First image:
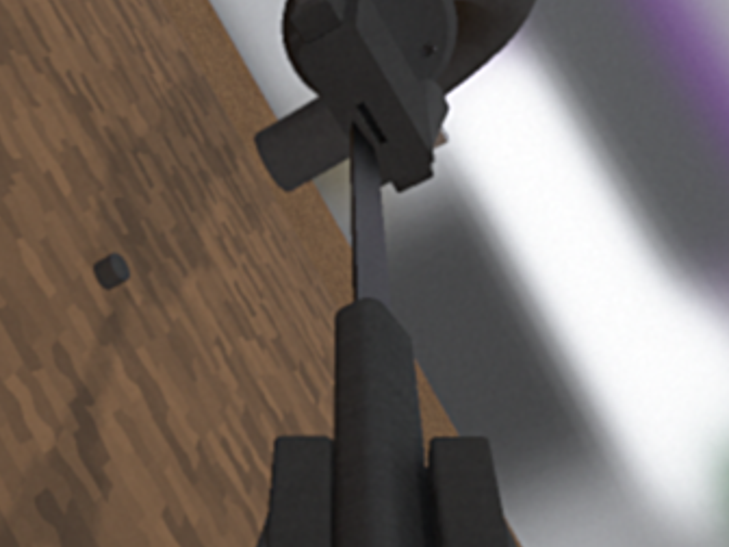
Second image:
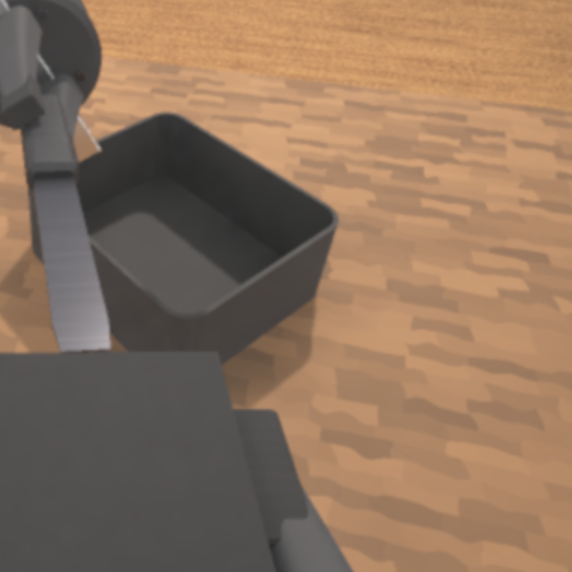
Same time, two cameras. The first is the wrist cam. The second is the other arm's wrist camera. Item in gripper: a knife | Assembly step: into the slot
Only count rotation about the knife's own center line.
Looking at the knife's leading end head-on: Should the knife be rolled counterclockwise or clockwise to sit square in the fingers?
counterclockwise
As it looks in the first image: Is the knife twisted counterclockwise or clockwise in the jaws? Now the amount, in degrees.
counterclockwise, 32°
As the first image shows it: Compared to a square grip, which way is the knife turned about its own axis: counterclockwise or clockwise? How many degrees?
counterclockwise, 32°
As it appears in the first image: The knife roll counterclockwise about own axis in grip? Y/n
yes
